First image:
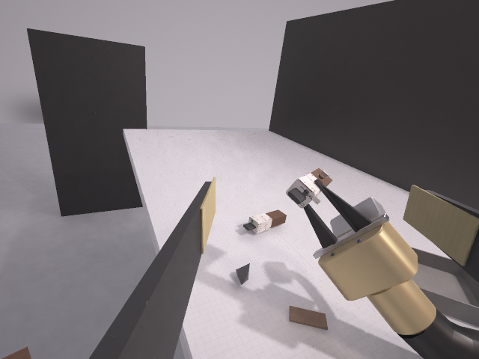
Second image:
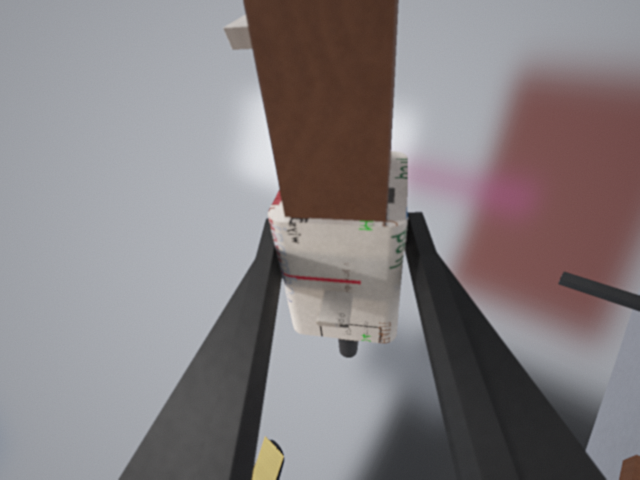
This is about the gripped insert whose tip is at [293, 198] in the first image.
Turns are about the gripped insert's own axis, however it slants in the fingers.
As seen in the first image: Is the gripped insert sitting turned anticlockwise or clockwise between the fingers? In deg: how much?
9.2° anticlockwise
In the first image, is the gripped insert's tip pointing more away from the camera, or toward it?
toward
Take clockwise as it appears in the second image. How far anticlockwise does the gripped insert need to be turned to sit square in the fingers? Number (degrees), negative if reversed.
+9.2
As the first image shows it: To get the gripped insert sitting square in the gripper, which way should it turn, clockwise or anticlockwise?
clockwise
